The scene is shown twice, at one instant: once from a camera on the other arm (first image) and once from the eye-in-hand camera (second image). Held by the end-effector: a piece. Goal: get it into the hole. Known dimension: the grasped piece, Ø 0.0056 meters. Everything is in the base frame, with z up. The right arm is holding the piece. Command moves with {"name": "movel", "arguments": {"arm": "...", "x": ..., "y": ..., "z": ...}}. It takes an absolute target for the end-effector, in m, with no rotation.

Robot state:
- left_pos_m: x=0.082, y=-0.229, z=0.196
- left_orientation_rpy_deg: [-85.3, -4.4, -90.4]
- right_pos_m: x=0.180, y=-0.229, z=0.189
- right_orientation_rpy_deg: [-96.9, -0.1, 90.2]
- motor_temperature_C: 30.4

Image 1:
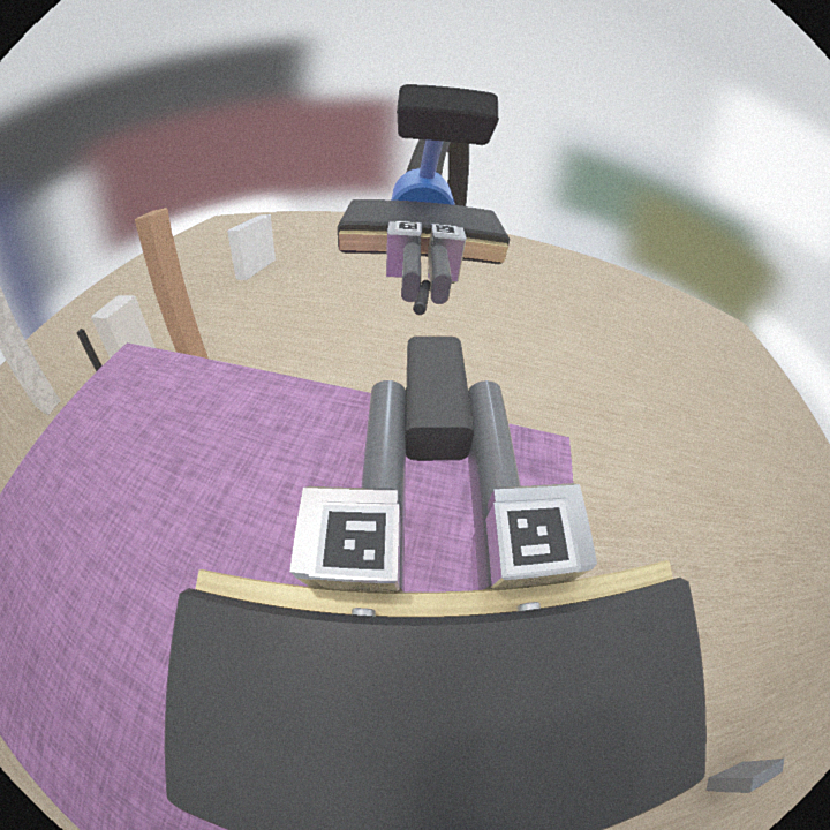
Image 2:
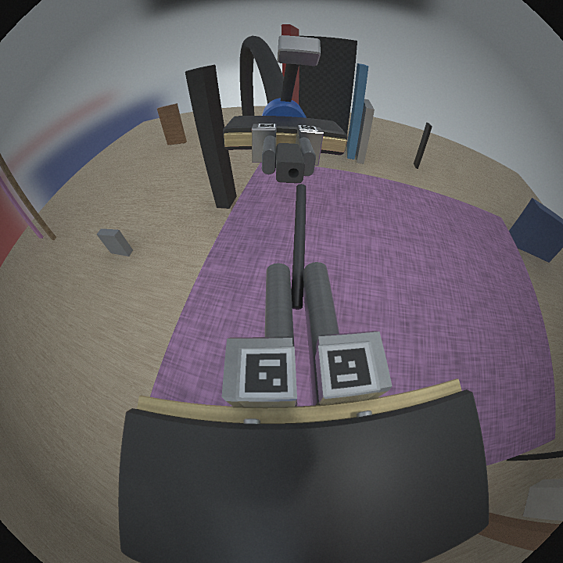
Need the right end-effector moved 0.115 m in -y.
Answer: {"name": "movel", "arguments": {"arm": "right", "x": 0.180, "y": -0.344, "z": 0.189}}
